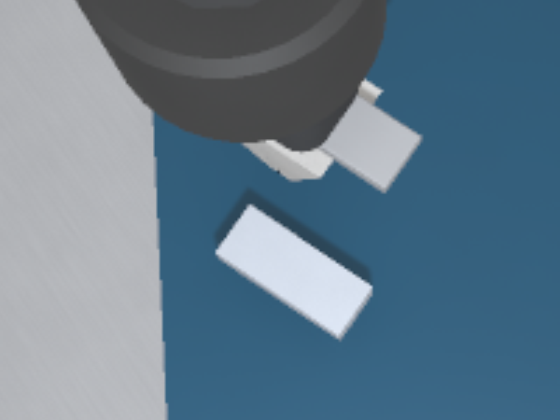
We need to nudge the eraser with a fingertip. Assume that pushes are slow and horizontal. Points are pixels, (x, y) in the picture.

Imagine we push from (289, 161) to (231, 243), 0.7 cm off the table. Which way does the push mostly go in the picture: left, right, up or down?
down

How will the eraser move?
It slides, and turns counterclockwise by about 30° (seen from above).
